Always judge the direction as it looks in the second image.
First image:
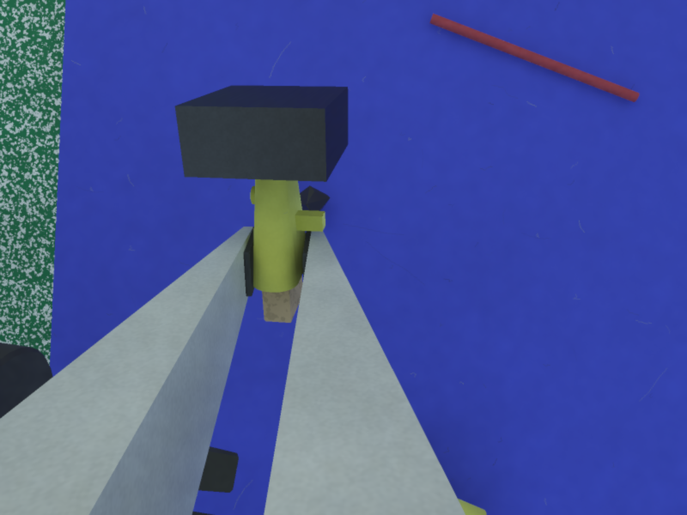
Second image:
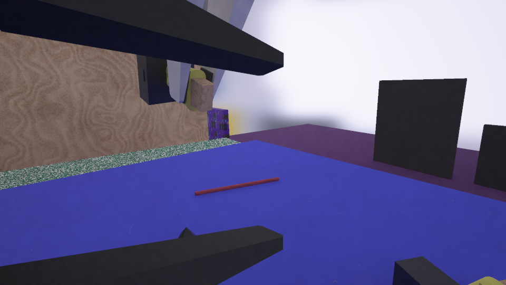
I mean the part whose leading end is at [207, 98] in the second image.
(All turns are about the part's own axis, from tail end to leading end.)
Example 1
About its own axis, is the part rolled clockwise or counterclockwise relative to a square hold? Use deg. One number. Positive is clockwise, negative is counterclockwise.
-8
